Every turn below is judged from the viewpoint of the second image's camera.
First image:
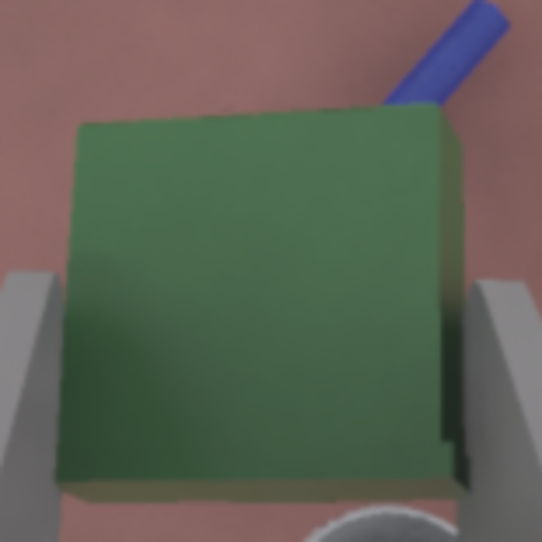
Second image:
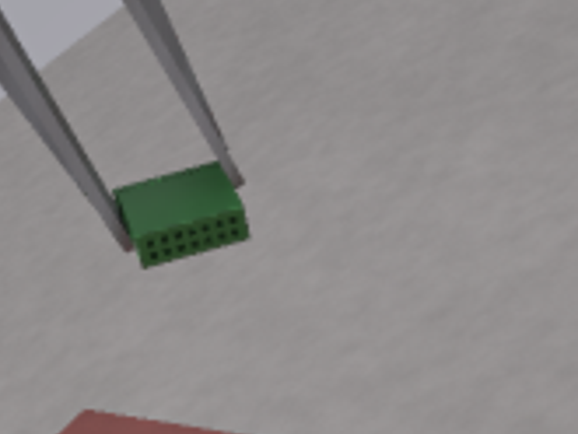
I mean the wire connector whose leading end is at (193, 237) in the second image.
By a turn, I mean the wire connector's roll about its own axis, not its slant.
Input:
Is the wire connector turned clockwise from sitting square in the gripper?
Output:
yes
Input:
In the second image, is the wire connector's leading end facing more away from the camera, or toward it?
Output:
toward
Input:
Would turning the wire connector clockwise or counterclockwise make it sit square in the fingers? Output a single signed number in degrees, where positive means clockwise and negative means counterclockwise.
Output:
-17
